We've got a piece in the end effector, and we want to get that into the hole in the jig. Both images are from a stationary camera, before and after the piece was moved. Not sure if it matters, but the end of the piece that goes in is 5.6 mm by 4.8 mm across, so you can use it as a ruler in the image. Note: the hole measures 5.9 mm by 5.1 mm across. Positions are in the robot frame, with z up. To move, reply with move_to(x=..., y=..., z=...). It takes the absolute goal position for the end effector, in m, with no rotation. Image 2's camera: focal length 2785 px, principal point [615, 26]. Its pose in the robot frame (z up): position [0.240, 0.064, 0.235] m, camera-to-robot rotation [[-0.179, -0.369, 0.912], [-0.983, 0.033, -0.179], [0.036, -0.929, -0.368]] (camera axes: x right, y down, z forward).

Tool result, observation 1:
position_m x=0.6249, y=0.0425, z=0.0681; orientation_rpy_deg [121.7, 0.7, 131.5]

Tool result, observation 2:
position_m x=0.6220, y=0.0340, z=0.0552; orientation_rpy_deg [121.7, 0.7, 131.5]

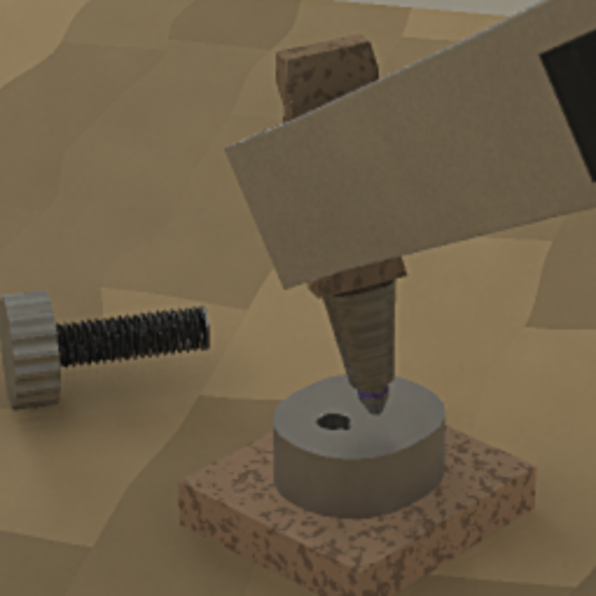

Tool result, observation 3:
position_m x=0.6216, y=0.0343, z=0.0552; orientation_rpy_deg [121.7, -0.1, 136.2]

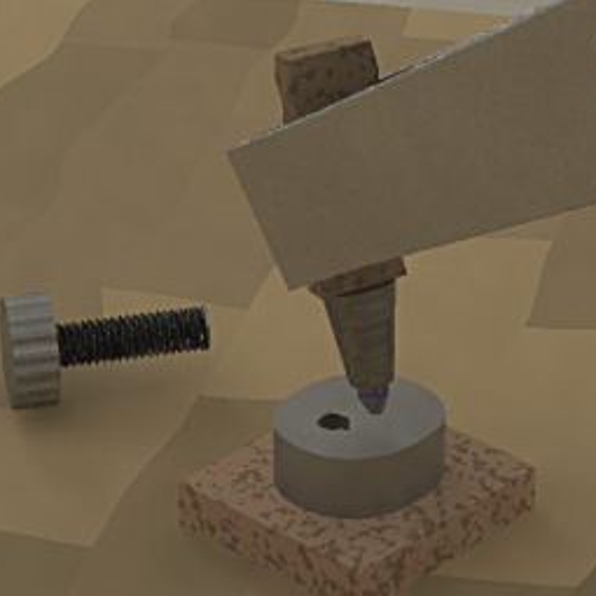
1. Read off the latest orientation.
[121.7, -0.1, 136.2]

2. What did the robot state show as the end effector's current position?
x=0.6216, y=0.0343, z=0.0552
